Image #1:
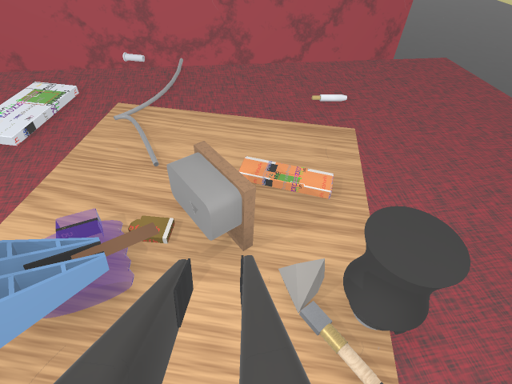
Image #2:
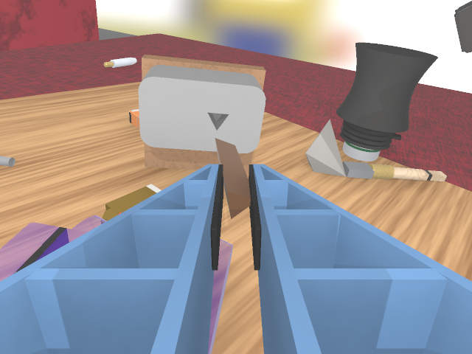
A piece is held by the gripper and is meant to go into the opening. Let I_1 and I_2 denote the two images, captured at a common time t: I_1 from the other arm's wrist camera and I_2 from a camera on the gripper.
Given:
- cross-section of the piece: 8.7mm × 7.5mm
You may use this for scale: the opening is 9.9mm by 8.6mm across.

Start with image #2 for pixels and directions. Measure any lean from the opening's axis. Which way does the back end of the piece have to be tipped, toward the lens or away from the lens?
Away from the lens
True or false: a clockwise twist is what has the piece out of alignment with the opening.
True
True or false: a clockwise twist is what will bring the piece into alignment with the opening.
False
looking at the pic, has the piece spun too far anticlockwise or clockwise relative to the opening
clockwise
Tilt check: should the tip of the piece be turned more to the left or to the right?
right
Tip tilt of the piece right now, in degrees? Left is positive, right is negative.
+3°
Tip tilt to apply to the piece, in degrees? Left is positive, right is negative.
-3°
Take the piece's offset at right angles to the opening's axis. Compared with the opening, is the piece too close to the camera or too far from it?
Too far
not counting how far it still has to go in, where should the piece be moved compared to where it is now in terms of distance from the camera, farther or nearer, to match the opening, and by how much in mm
nearer, 1.1 mm
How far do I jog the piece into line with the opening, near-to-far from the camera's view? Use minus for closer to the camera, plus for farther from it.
-1.1 mm
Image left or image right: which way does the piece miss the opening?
Image right
